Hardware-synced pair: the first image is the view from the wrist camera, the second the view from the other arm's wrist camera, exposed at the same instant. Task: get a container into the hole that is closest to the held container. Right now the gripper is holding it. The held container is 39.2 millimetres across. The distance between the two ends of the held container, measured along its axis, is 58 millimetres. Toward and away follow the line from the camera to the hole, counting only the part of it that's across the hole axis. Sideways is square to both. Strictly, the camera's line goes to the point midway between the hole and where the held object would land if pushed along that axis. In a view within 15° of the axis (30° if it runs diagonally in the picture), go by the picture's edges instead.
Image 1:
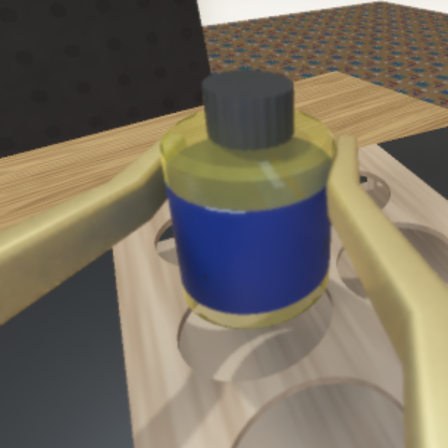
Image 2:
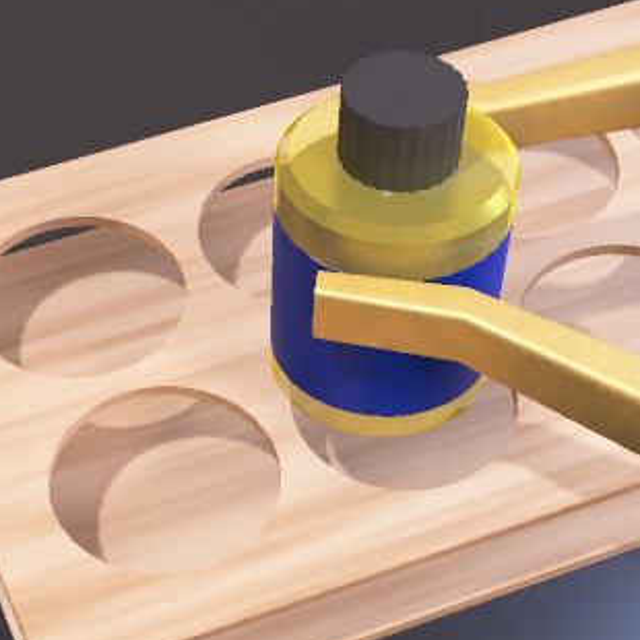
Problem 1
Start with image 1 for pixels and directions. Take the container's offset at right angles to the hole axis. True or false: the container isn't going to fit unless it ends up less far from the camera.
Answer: True
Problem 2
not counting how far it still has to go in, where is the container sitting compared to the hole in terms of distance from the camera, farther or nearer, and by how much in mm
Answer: farther, 5.0 mm
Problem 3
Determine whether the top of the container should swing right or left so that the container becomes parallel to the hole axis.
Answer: Left
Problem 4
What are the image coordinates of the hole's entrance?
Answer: [258, 315]
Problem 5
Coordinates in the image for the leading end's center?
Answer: [259, 279]
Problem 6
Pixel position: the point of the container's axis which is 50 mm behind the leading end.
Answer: [251, 117]
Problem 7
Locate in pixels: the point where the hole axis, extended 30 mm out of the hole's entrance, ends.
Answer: [242, 230]
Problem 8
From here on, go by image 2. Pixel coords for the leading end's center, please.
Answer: [377, 364]
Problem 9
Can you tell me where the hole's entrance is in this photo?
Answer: [403, 398]
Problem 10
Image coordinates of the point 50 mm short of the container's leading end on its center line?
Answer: [400, 134]
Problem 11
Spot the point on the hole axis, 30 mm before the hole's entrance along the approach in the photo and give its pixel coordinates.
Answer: [417, 285]
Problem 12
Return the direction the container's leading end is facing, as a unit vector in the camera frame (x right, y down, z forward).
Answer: [0.00, 0.60, 0.80]
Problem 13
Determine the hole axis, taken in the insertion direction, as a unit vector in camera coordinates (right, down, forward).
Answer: [0.01, 0.53, 0.85]
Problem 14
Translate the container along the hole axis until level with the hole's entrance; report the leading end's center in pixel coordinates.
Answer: [374, 394]
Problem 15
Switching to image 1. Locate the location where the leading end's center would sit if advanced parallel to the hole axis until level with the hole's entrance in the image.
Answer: [263, 301]
